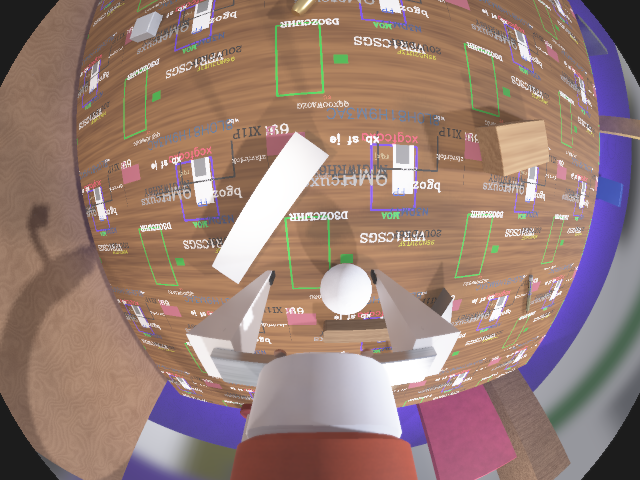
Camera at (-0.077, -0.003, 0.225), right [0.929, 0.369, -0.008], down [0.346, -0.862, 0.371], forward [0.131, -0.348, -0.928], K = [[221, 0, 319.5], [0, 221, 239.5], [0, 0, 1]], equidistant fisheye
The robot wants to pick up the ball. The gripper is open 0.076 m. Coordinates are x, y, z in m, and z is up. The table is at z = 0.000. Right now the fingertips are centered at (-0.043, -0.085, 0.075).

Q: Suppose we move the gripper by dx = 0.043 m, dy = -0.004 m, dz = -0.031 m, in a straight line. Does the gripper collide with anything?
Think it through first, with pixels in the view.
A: Path of the gripper's tip: (322, 273) to (362, 273)
Height above the table: 0.075 m to 0.044 m
Nothing is in the way.
Answer: No.

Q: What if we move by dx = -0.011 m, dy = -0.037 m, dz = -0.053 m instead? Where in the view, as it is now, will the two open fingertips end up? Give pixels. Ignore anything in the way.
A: (265, 272) and (335, 272)

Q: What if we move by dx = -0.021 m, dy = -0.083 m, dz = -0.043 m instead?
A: (245, 304) and (311, 306)

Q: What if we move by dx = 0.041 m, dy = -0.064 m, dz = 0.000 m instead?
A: (297, 338) and (374, 336)

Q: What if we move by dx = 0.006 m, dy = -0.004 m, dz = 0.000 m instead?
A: (281, 279) and (374, 278)
